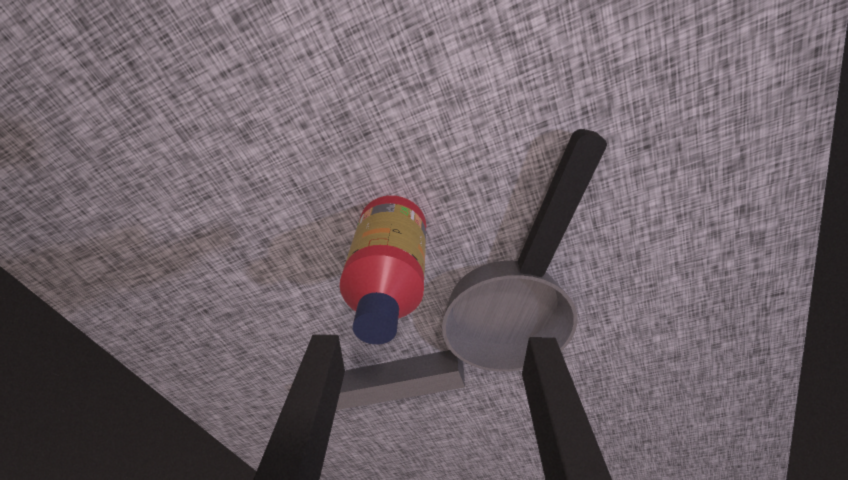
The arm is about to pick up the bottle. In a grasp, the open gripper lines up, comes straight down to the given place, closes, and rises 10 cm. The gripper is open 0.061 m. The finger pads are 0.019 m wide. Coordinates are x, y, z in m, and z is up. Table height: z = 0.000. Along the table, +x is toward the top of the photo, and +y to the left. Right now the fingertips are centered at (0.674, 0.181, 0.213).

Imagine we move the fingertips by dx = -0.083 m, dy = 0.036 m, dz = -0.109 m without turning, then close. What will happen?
It's held firmly, and lifts cleanly.
